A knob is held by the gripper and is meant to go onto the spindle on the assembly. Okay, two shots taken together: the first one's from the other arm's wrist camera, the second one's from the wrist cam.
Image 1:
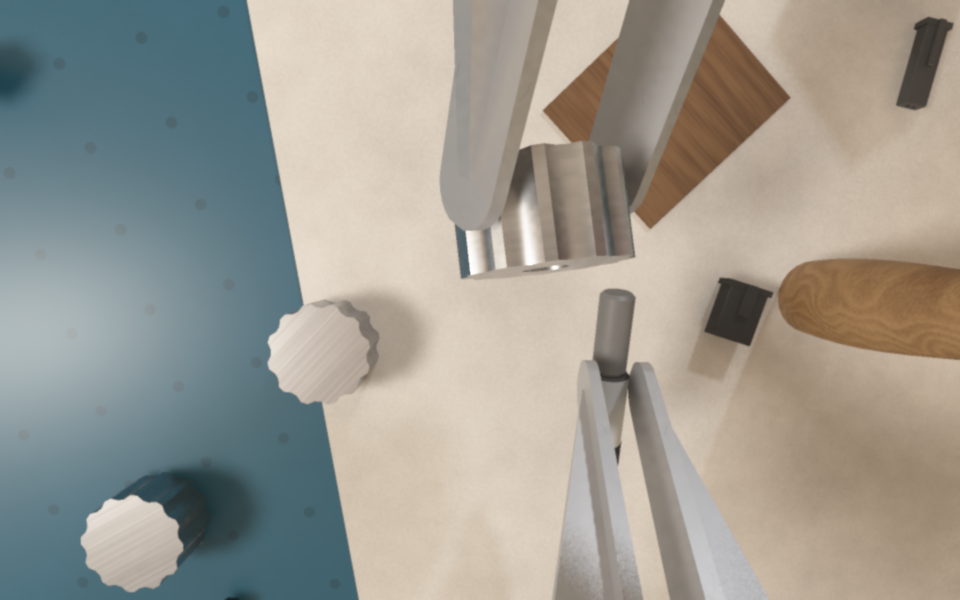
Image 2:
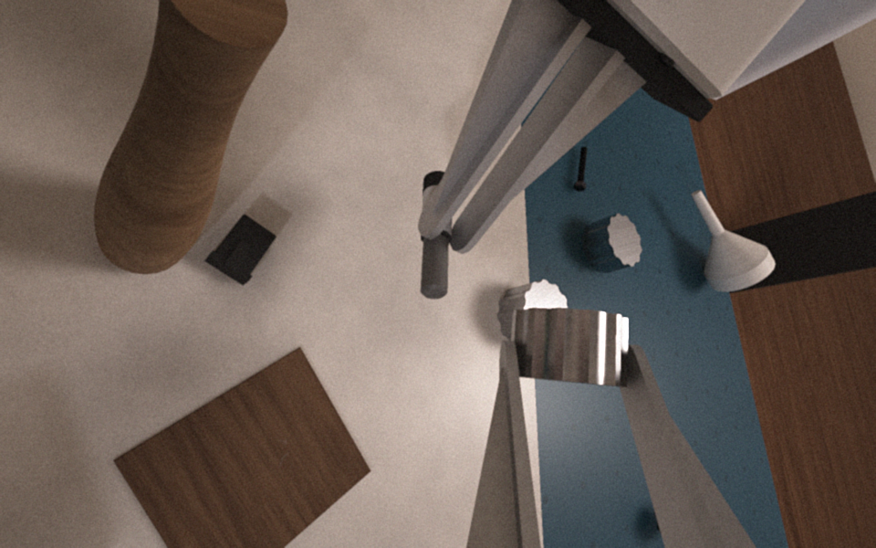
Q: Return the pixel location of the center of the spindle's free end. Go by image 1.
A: [618, 292]

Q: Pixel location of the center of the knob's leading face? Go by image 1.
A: [546, 268]

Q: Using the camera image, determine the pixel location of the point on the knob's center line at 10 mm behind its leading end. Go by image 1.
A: [540, 212]

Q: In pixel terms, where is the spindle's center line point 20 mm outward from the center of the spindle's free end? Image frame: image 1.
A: [627, 209]

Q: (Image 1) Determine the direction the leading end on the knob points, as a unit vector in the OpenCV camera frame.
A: [0.12, 0.99, -0.02]

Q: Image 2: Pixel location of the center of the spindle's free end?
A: [433, 294]

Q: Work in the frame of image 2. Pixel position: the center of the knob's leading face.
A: [568, 316]

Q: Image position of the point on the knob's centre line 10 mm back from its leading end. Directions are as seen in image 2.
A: [566, 352]

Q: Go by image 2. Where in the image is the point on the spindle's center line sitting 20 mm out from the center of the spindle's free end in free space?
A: [431, 353]

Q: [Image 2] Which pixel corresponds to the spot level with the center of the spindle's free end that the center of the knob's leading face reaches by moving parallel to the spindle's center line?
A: [563, 275]

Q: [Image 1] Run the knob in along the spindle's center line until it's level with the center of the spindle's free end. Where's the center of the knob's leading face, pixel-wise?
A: [541, 337]

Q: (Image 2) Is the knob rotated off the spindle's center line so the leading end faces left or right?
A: Right

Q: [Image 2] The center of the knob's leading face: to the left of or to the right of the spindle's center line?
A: Right

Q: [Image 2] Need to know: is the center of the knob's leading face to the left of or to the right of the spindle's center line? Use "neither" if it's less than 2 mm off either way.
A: Right

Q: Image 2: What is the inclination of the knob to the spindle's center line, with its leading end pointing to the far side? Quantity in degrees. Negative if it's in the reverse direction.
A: -19.7

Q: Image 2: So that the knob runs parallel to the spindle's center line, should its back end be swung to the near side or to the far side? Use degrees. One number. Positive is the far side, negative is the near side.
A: -19.7

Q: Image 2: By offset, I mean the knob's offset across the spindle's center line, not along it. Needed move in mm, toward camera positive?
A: -8 mm

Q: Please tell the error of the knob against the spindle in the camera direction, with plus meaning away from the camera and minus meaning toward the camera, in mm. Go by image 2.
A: -8 mm

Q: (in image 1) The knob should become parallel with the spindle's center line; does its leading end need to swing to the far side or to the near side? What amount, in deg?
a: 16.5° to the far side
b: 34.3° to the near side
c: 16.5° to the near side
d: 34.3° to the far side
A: a
